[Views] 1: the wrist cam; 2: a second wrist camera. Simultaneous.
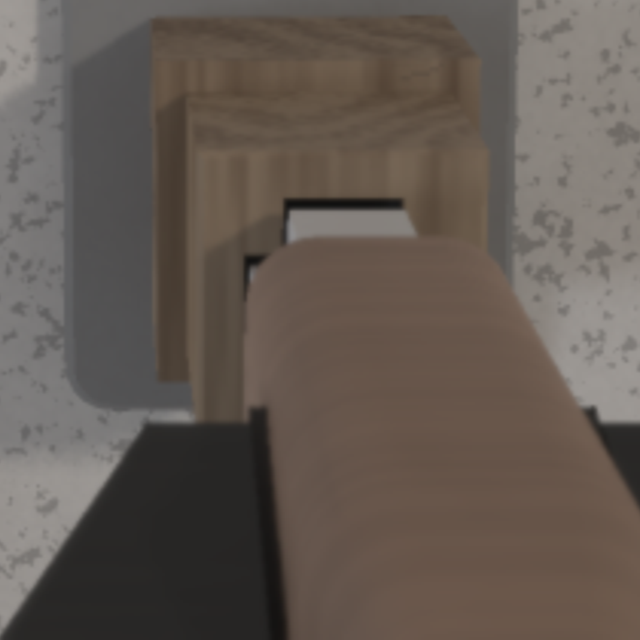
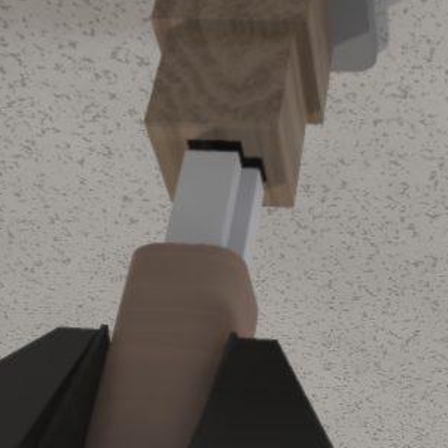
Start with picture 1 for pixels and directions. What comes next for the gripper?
It's lined up and straight, so guide it straight in.
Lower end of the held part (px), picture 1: (345, 308)
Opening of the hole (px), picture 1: (342, 298)
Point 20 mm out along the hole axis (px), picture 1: (383, 423)
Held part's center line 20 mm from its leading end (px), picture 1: (387, 436)
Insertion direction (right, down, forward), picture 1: [0.00, -0.14, 0.99]
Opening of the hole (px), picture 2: (221, 168)
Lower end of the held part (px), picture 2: (219, 177)
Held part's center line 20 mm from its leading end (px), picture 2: (190, 318)
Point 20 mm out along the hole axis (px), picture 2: (192, 307)
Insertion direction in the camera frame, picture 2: [0.11, -0.76, 0.64]
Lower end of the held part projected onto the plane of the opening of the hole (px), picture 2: (220, 168)
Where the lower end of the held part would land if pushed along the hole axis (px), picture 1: (342, 300)
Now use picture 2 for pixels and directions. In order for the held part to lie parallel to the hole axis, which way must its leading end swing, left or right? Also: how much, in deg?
0°
